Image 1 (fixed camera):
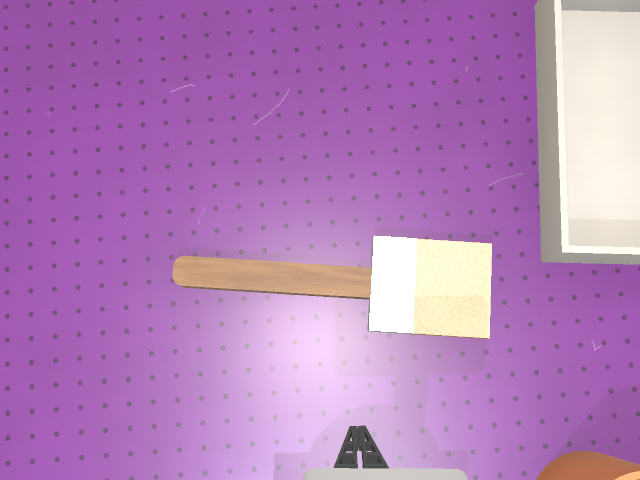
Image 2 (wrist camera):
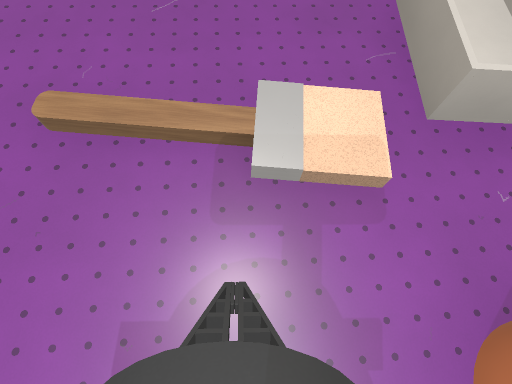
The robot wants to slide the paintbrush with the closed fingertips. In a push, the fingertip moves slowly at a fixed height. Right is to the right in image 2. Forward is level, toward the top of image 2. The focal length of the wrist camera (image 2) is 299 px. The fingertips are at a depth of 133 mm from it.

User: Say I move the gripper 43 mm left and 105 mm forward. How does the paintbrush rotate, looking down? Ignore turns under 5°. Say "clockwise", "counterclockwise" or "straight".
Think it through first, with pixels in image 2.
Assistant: The push goes from (235, 286) to (166, 97).
In image 2, it goes mostly up.
The center of mass is at (254, 127).
The push's line passes left of the center of mass.
Pushing up, left of the center of mass, turns it clockwise.
Answer: clockwise
